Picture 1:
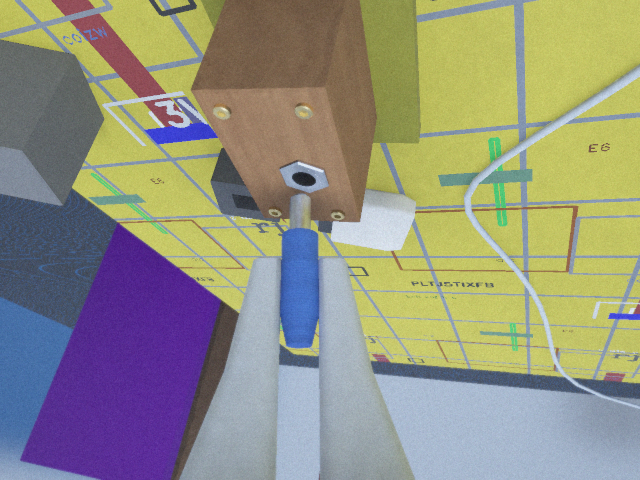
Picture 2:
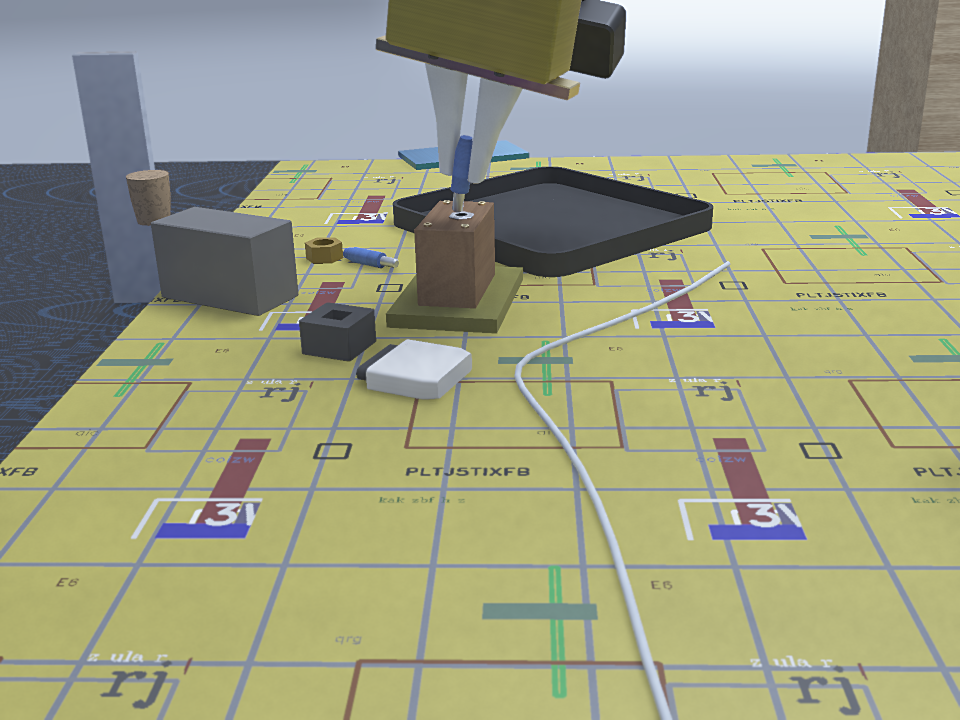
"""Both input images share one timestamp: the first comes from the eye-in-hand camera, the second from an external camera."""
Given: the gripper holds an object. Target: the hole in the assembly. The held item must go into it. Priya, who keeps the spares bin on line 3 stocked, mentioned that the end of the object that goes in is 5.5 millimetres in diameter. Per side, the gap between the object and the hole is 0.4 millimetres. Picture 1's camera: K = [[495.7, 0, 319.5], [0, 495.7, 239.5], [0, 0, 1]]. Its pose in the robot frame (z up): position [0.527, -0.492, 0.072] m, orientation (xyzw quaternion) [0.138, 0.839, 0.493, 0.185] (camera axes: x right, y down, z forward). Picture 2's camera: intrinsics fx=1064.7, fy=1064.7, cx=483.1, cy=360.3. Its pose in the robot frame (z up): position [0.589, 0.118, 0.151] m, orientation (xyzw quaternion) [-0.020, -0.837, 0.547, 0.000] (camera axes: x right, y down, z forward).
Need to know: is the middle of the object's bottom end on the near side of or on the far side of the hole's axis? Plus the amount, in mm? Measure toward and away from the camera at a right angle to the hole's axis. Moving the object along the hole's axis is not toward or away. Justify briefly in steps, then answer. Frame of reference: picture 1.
Picture 1: tip at (300, 197), hole at (303, 179)
Picture 2: tip at (457, 211), hole at (461, 214)
Let g be the gap along the axis, d the offset away from picture 1's camera, and s the offset to the right in picture 1
s ≈ 0.2 mm
In picture 1 it looks 4.7 mm out along the axis: 0.84 g + 0.54 d = 4.7
In picture 2 it looks 1.9 mm out along the axis: 0.96 g - 0.23 d - 0.15 s = 1.9
Solving: g = 3.0 mm, d = 4.1 mm
Answer: 4.1 mm to the far side

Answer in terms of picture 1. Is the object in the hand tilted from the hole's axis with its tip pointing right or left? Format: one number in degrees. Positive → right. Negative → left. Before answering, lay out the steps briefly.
Tip at (300, 197)
30 mm back along its center line: (299, 309)
If it were straight, that would be at (275, 306)
The difference has a component of 24.3 px right
At about 4.31 px/mm, that's 24.3 / 4.31 = 5.6 mm
Its rear end leans asin(5.6 / 30) = 11° that way, so its tip points left
Answer: -11
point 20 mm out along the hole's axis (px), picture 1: (287, 249)
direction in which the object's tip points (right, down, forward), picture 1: [-0.01, -0.91, 0.41]
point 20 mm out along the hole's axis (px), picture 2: (460, 175)
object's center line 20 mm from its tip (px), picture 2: (461, 173)
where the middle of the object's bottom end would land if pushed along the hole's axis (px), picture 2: (457, 216)
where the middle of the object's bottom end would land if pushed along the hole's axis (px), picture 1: (302, 187)

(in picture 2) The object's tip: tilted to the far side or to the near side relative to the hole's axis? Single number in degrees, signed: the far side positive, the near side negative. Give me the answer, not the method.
7
